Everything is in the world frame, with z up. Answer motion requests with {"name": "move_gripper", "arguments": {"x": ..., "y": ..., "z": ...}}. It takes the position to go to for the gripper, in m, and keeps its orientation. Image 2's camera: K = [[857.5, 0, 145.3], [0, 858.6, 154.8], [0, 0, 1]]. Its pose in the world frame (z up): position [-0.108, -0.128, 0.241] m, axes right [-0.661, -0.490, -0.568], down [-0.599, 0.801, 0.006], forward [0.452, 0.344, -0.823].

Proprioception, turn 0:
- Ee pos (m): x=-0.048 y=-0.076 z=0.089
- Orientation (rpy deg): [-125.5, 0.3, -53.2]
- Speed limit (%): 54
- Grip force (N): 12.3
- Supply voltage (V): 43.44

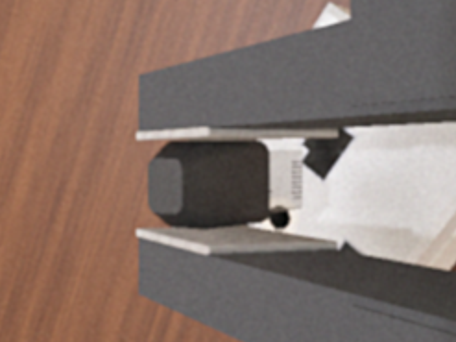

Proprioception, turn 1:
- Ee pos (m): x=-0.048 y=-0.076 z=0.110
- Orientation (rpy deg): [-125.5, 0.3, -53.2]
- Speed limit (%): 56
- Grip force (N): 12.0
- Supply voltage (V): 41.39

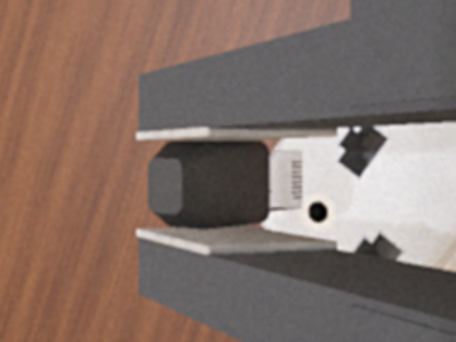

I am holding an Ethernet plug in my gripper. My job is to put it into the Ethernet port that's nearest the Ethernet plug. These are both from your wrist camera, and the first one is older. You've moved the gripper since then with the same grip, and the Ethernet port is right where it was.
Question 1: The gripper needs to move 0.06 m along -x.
{"name": "move_gripper", "arguments": {"x": -0.108, "y": -0.076, "z": 0.110}}
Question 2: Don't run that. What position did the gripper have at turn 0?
x=-0.048 y=-0.076 z=0.089
